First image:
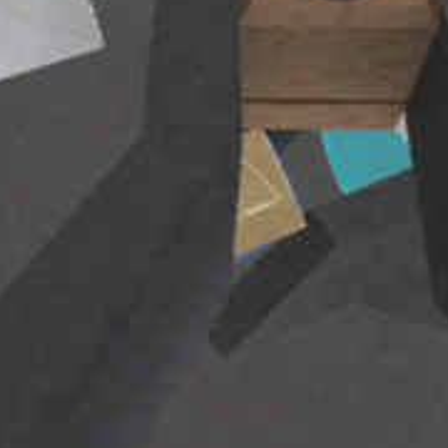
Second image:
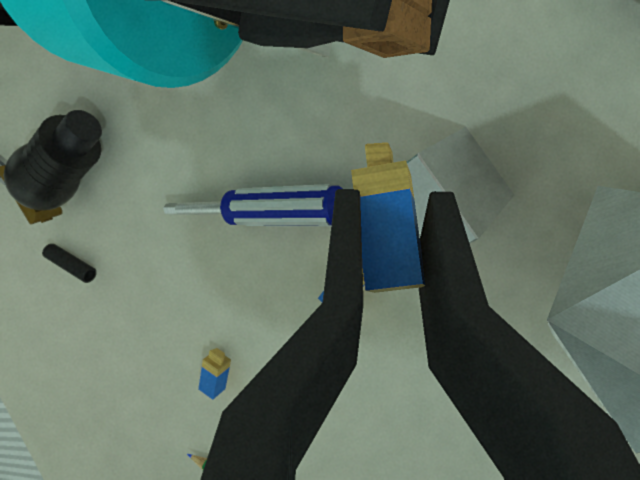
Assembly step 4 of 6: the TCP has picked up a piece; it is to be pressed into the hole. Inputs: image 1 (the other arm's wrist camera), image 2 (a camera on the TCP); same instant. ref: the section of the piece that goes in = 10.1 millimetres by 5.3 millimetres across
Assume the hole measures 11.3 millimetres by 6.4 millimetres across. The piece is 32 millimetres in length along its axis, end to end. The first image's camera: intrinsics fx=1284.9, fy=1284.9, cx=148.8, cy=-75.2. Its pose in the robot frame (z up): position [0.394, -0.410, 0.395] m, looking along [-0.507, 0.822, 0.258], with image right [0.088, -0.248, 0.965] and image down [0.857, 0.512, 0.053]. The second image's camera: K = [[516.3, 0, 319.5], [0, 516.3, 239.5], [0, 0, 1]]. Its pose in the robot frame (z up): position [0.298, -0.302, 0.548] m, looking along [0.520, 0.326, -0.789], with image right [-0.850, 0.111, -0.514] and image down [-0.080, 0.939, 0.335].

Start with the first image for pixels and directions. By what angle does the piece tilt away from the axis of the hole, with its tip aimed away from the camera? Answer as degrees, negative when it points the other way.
-17
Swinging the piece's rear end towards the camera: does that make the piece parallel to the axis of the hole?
Yes
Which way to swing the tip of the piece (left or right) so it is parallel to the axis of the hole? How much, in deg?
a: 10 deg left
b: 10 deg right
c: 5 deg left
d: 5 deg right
d
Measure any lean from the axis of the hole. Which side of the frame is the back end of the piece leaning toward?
Right
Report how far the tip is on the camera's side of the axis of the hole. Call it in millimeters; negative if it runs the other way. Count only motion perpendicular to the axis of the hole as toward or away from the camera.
+6.6
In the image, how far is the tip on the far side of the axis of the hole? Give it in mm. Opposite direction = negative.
-6.6
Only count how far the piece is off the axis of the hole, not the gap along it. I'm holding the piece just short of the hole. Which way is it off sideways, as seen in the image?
Left.
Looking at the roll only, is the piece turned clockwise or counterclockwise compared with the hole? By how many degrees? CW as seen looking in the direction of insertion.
Clockwise, 23 deg
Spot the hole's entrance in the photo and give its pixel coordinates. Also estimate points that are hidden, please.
[307, 75]
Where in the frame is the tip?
[227, 194]
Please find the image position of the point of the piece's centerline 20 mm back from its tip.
[242, 203]
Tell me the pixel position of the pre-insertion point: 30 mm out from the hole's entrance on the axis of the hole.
[282, 179]
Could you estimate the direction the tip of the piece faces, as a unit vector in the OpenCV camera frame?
[-0.15, -0.26, -0.95]
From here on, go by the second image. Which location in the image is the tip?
[379, 148]
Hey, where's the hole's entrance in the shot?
[387, 47]
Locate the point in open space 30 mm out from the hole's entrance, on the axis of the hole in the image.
[381, 192]
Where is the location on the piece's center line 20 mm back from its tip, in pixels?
[390, 234]
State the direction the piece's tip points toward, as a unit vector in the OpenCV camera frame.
[-0.10, -0.98, 0.16]
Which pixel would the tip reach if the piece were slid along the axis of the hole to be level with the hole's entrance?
[382, 57]
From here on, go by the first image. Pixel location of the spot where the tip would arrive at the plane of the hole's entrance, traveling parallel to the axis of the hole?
[237, 124]
